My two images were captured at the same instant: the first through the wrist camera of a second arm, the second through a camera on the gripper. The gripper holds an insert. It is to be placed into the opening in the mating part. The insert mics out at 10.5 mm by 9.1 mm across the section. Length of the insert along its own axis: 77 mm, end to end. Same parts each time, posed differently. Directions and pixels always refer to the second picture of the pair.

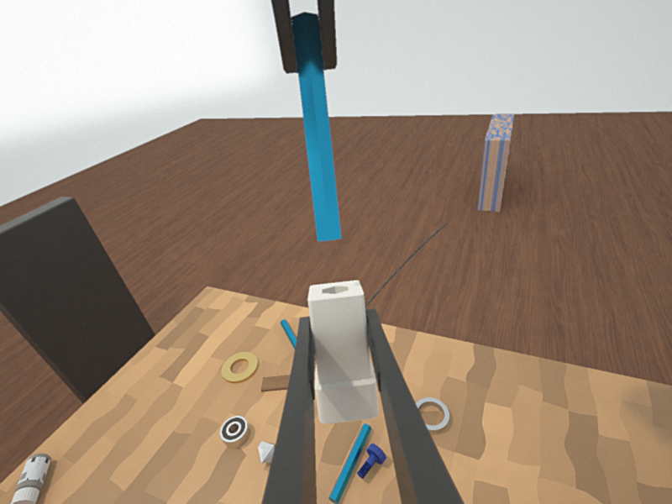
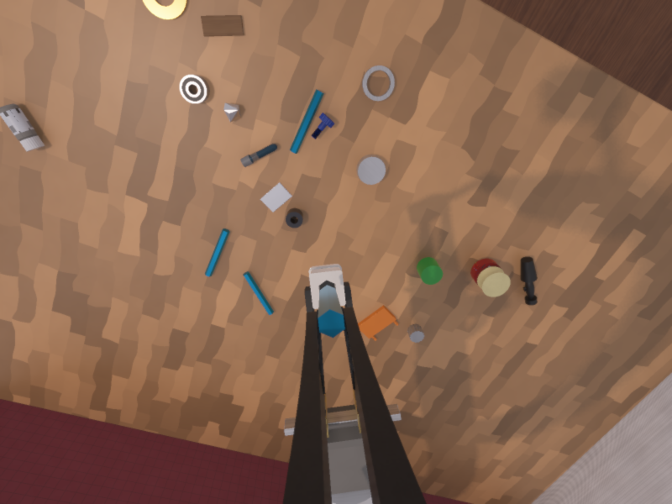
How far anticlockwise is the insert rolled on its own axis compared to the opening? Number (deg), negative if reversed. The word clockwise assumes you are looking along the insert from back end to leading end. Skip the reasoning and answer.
0

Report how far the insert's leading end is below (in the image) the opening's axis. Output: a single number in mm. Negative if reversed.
0.0
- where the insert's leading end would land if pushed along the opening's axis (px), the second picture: (327, 289)

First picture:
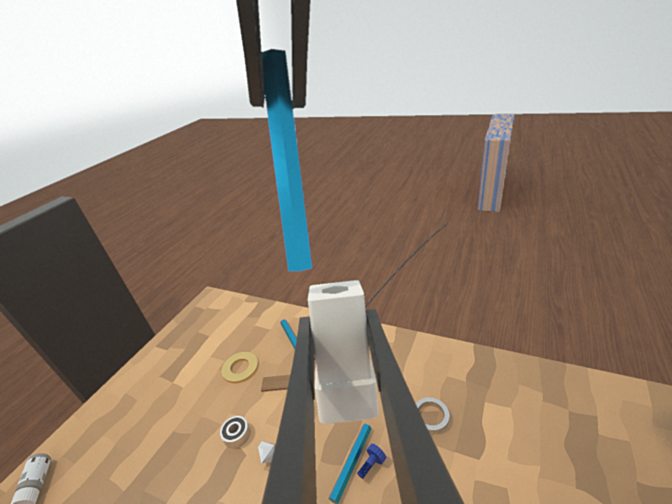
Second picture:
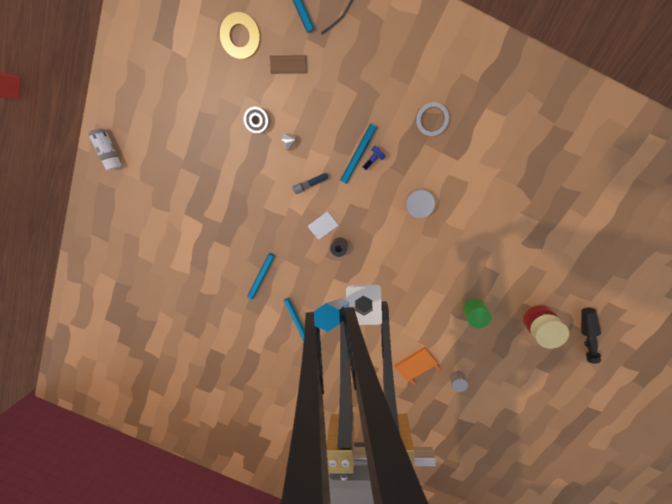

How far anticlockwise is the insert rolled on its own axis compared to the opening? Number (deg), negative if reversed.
+1

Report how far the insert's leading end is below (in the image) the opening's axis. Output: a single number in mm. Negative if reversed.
+0.4
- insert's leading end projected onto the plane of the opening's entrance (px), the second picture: (342, 306)

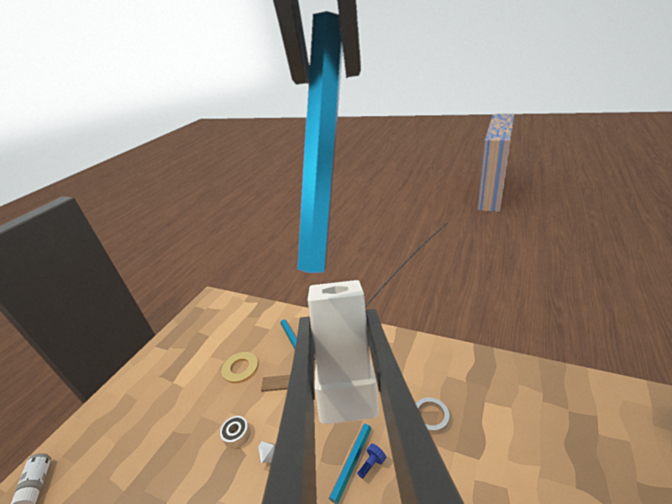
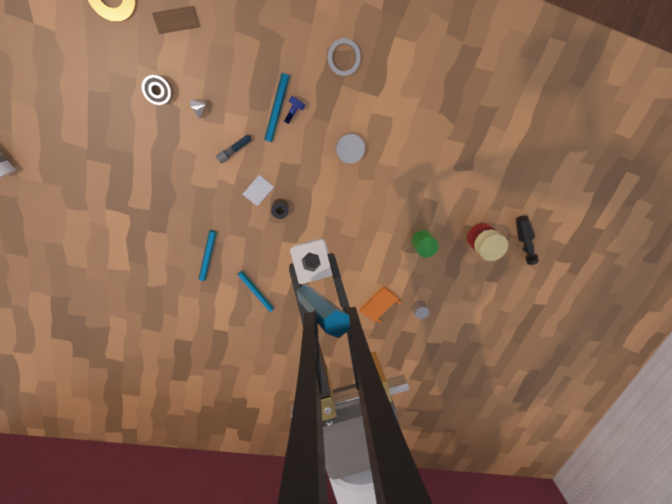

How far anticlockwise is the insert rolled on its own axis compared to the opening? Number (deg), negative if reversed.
-8

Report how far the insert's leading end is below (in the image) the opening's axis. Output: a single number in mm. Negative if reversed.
+17.1
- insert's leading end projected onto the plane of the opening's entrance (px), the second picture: (306, 290)

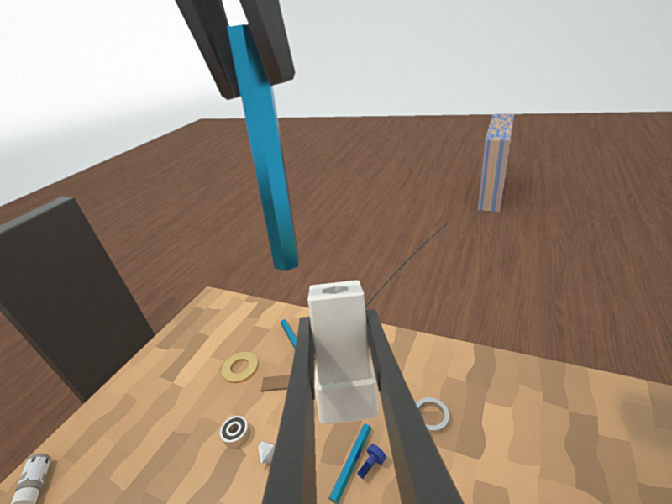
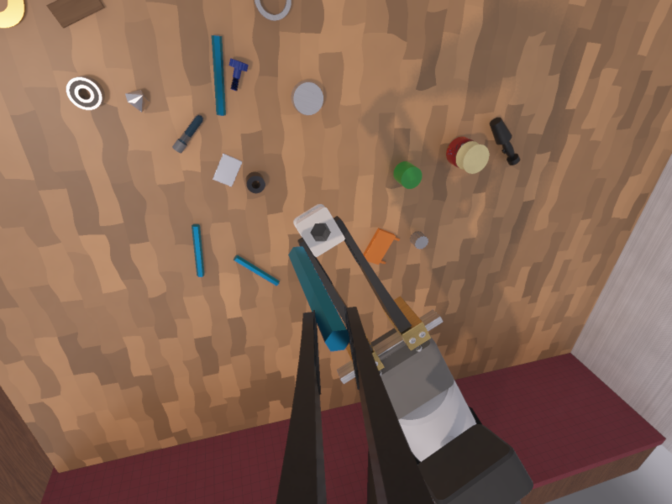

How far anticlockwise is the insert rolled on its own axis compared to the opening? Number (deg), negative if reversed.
-2

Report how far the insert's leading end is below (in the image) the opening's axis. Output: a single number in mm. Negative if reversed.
+10.8
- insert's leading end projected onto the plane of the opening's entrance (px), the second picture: (297, 251)

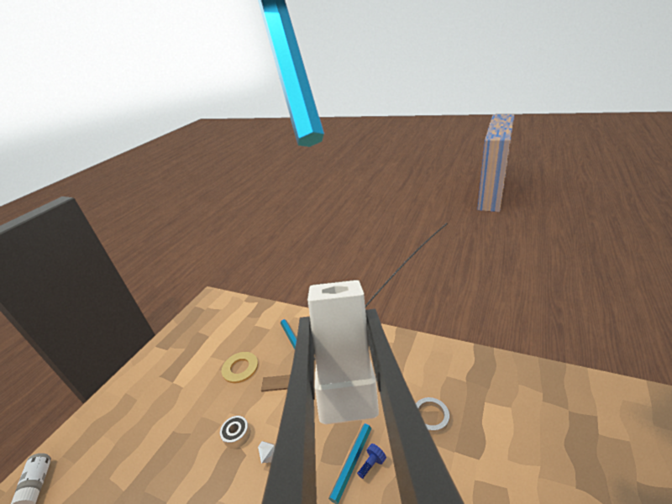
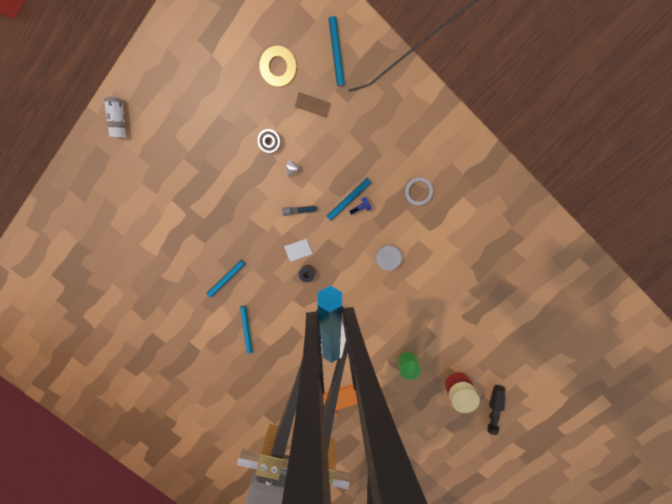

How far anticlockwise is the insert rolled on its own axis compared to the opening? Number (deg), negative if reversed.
+12

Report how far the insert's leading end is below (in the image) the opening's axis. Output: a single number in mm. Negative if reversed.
+3.2
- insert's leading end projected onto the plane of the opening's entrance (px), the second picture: (325, 344)

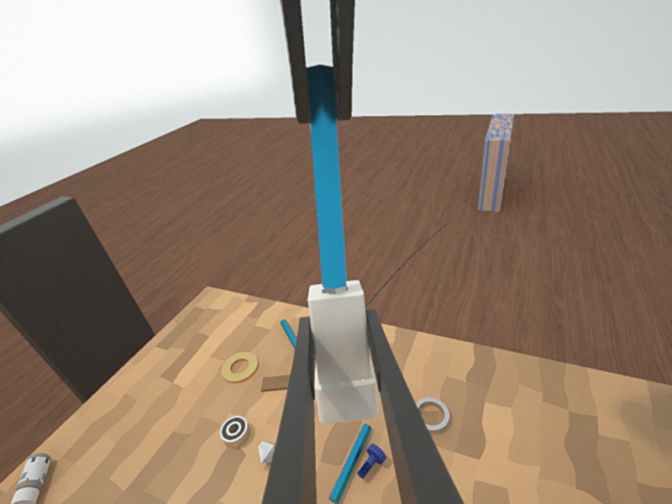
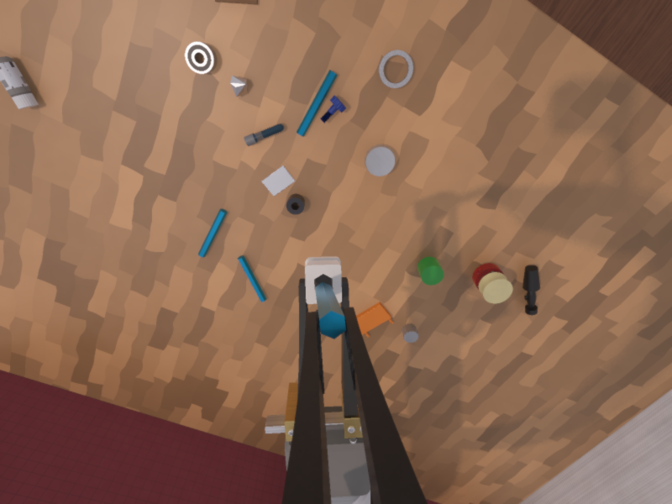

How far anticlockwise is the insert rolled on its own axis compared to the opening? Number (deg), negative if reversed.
+5

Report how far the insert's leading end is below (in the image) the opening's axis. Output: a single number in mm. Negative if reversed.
+3.5
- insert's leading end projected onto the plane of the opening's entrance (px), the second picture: (323, 290)
